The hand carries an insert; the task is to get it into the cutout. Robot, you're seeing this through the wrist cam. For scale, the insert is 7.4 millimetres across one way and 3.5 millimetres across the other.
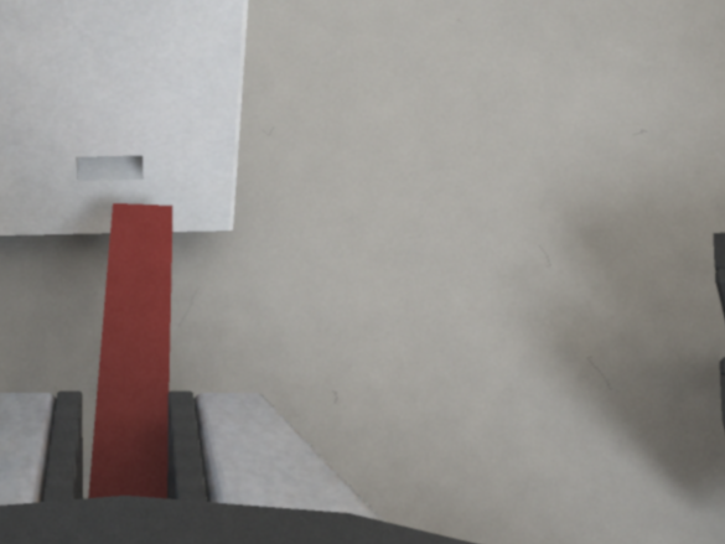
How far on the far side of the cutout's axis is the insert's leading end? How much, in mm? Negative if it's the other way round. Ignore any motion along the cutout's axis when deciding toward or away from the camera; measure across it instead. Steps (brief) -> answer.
Tip at (142, 213), cutout at (109, 168)
Gap along the axis ≈ 5.7 mm
Pushed straight in, it lands at (142, 178)
Its miss has a component of 10.1 px to the far side
Scale that way ≈ 5.26 px/mm
Offset = 10.1 / 5.26 = 1.9 mm
Answer: 1.9

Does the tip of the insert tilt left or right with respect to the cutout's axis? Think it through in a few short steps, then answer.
Tip at (142, 213)
30 mm back along its center line: (130, 442)
If it were straight, that would be at (146, 448)
The difference has a component of 15.9 px left
At about 10.02 px/mm, that's 15.9 / 10.02 = 1.6 mm
Its rear end leans asin(1.6 / 30) = 3° that way, so its tip points right
Answer: Right

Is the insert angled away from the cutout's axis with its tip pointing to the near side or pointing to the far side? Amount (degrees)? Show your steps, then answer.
Tip at (142, 213)
30 mm back along its center line: (130, 442)
If it were straight, that would be at (146, 448)
The difference has a component of 5.0 px to the near side
At about 4.73 px/mm, that's 5.0 / 4.73 = 1.1 mm
Its rear end leans asin(1.1 / 30) = 2° that way, so its tip points to the far side
Answer: Far side, 2 degrees

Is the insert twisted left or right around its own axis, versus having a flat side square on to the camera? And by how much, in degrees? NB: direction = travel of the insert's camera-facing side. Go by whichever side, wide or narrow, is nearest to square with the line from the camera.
Left, 1 degree

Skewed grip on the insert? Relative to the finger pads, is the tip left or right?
Right
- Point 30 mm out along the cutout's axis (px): (106, 386)
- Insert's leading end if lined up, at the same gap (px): (109, 203)
